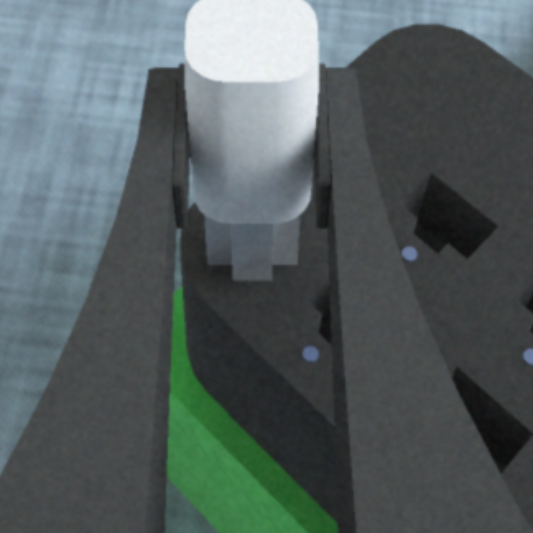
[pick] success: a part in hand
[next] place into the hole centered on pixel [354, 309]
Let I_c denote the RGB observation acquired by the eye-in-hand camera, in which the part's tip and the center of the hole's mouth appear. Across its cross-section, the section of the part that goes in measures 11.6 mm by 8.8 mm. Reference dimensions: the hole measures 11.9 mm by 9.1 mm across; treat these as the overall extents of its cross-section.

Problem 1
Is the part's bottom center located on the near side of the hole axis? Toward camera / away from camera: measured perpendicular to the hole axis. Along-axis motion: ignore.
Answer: no
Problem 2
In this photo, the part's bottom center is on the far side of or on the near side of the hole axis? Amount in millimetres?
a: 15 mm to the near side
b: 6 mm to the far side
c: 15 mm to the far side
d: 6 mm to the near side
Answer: b
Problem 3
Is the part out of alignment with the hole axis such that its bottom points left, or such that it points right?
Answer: right
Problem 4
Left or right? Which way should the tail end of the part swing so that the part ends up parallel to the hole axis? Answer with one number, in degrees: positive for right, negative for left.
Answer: 2
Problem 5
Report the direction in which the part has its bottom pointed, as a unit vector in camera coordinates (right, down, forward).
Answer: [0.00, 0.65, 0.76]
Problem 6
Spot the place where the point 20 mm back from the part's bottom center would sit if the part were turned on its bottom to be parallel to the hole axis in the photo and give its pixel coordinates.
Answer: (255, 167)
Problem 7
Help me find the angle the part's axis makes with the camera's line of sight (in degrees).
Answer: 30
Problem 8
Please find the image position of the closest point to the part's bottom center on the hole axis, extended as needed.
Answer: (357, 300)
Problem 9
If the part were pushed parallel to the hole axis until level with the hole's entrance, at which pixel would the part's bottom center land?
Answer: (252, 253)
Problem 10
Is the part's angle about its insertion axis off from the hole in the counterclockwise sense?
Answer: Yes.
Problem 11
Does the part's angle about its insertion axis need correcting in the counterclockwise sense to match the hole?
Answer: No.
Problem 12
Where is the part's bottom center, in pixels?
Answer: (252, 243)
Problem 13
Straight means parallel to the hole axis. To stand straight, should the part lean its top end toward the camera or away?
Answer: toward
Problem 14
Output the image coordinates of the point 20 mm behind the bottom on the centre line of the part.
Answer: (252, 157)
